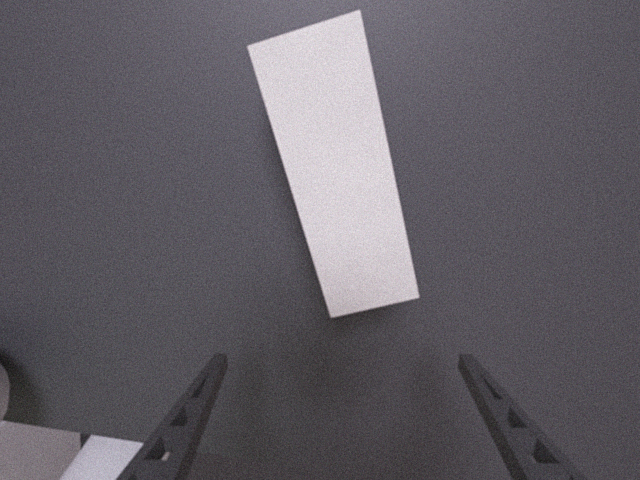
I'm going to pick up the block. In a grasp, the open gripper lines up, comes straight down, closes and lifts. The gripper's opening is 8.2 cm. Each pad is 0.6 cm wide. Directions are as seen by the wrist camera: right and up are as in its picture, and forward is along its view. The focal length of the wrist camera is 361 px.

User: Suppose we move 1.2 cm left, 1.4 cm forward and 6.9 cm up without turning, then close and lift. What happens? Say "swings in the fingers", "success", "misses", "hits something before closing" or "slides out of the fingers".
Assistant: success

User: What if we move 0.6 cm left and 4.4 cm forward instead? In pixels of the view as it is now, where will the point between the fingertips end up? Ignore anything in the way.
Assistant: (323, 329)

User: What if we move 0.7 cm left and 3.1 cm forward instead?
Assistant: (322, 337)

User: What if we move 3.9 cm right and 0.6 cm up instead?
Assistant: (451, 343)

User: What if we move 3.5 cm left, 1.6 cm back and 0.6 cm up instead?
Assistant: (232, 358)
